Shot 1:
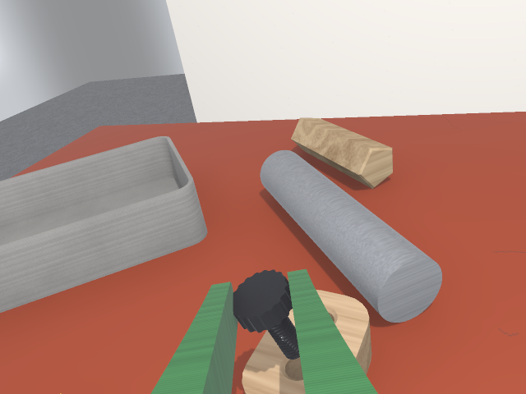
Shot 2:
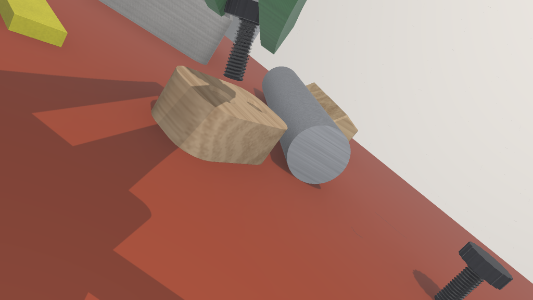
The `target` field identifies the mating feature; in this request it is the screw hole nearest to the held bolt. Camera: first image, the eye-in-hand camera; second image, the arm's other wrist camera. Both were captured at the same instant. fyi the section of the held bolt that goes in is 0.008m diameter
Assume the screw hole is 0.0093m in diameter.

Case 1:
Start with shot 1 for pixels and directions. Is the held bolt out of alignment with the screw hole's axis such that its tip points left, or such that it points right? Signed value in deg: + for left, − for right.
-16
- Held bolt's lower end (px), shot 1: (295, 349)
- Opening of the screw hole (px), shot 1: (298, 365)
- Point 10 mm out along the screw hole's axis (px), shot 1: (294, 344)
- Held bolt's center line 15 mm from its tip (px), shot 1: (275, 320)
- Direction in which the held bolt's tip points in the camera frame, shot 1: [0.44, 0.78, 0.44]
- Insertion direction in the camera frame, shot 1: [0.17, 0.87, 0.47]
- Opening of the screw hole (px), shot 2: (222, 94)
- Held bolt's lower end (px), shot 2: (232, 78)
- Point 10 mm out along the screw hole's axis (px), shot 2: (236, 72)
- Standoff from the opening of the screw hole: 7.7 mm
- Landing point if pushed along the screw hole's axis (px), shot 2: (222, 94)
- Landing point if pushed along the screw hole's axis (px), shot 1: (298, 365)
